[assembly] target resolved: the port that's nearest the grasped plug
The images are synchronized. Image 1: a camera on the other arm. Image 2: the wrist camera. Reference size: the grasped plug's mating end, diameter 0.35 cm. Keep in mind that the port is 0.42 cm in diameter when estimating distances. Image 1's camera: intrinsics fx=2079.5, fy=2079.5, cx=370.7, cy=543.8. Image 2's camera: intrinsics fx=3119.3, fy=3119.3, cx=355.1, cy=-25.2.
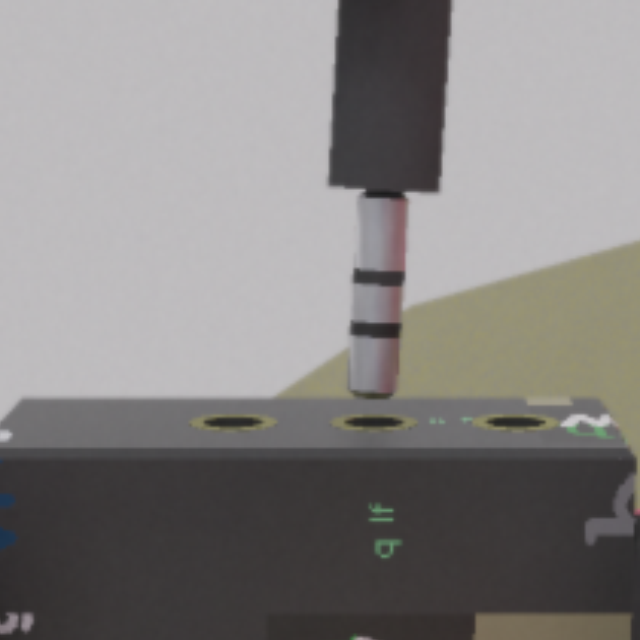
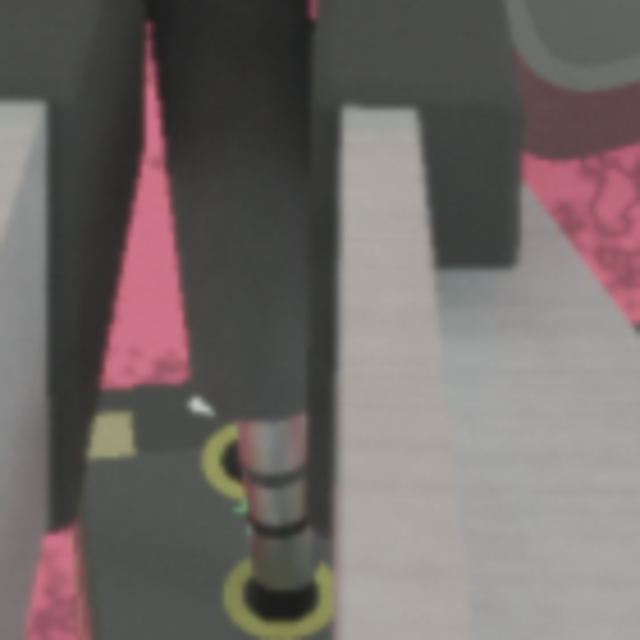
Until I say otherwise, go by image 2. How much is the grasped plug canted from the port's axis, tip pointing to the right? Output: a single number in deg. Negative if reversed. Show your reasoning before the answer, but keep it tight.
Tip at (286, 573)
30 mm back along its center line: (240, 111)
If it were straight, that would be at (291, 130)
The difference has a component of 51.1 px to the left
At about 21.64 px/mm, that's 51.1 / 21.64 = 2.4 mm
Its tail end leans asin(2.4 / 30) = 5° that way, so its tip points to the right
Answer: 5

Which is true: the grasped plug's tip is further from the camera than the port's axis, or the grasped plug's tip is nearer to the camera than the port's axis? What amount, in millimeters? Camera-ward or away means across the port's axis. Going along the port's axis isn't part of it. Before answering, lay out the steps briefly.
Image 2: tip at (286, 573), port at (281, 594)
Image 1: tip at (371, 397), port at (374, 422)
Let g be the gap along the axis, d the offset away from image 2's camera, and s the offset to the right in image 2
s ≈ 0.3 mm
In image 2 it looks 1.1 mm out along the axis: 0.66 g + 0.75 d = 1.1
In image 1 it looks 1.8 mm out along the axis: 0.98 g - 0.03 d - 0.19 s = 1.8
Solving: g = 1.9 mm, d = -0.2 mm
Answer: 0.2 mm nearer

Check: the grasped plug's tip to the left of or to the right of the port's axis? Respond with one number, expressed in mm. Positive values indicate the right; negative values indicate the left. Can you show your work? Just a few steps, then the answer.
Tip at (286, 573), port at (281, 594)
Gap along the axis ≈ 1.8 mm
Pushed straight in, it lands at (286, 597)
Its miss has a component of 5.1 px to the right
Scale that way ≈ 19.15 px/mm
Offset = 5.1 / 19.15 = 0.3 mm
Answer: 0.3

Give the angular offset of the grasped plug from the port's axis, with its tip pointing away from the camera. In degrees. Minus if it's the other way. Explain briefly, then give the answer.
Tip at (286, 573)
30 mm back along its center line: (240, 111)
If it were straight, that would be at (291, 130)
The difference has a component of 20.5 px further from the camera
At about 13.9 px/mm, that's 20.5 / 13.9 = 1.5 mm
Its tail end leans asin(1.5 / 30) = 3° that way, so its tip points nearer to the camera
Answer: -3

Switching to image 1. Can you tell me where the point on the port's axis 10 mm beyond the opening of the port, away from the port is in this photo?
(374, 277)

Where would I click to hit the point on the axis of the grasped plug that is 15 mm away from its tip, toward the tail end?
(384, 175)

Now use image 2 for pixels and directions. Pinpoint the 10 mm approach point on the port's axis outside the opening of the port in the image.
(282, 460)

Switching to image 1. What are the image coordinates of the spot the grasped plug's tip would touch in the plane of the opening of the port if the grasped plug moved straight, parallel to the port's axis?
(371, 423)
